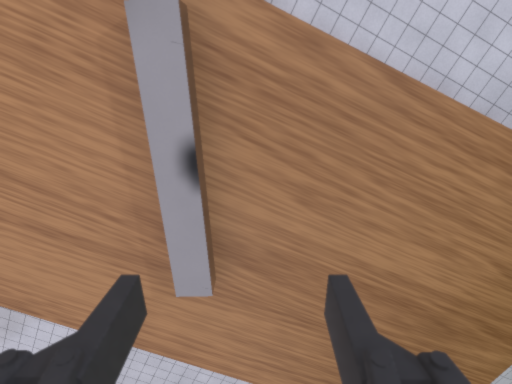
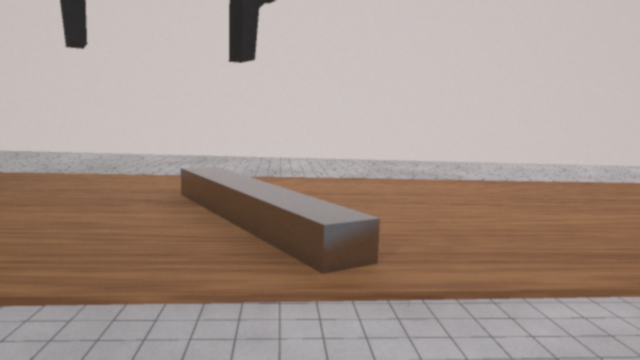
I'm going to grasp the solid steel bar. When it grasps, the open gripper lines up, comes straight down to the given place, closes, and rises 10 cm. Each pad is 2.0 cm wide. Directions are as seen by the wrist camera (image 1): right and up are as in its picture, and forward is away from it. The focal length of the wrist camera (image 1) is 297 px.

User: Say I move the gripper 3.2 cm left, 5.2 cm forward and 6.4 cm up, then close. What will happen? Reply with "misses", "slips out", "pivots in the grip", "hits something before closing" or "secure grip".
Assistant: secure grip

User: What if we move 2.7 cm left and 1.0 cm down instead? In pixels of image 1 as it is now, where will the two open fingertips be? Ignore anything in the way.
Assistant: (73, 321) and (255, 321)

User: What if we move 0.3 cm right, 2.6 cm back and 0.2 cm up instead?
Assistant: (120, 318) and (356, 319)
